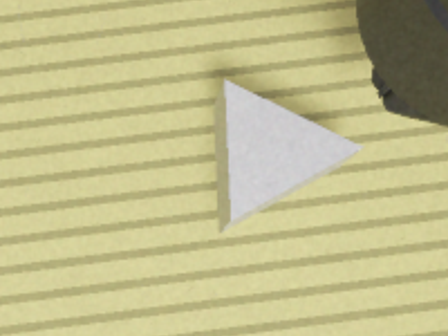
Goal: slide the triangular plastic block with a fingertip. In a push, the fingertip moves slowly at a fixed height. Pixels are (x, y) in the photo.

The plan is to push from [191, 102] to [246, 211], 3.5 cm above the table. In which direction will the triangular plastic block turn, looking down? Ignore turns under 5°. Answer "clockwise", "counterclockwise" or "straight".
counterclockwise
